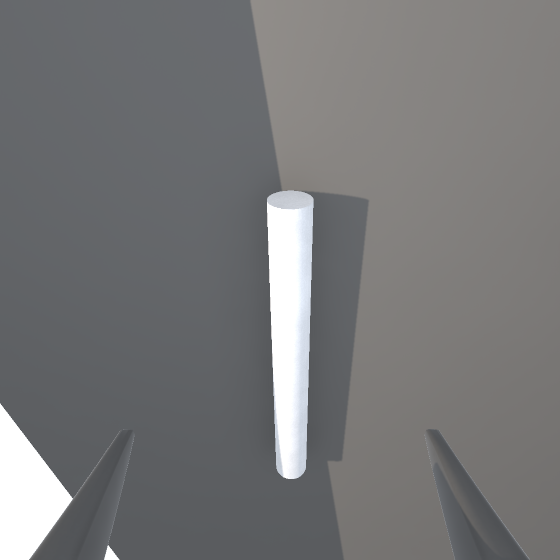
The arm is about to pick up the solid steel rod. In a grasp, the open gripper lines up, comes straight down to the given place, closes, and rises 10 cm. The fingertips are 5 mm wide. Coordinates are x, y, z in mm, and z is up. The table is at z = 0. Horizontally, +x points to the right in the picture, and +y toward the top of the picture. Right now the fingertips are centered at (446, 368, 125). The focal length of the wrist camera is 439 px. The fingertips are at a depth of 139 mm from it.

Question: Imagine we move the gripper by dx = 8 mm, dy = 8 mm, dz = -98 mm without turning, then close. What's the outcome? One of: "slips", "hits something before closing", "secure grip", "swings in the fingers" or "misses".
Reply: misses

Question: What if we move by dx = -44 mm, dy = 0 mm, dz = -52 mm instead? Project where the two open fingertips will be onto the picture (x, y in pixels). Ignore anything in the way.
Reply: (62, 326) and (284, 326)

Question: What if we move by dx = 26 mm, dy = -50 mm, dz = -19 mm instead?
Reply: (230, 470) and (452, 470)
